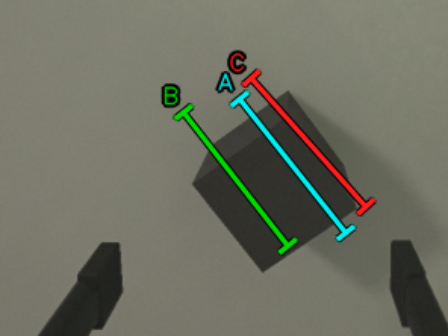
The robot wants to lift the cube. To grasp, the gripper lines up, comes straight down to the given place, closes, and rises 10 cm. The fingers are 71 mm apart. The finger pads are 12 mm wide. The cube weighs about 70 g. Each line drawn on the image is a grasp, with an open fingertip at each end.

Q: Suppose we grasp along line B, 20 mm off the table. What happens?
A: It's held firmly, and lifts cleanly.
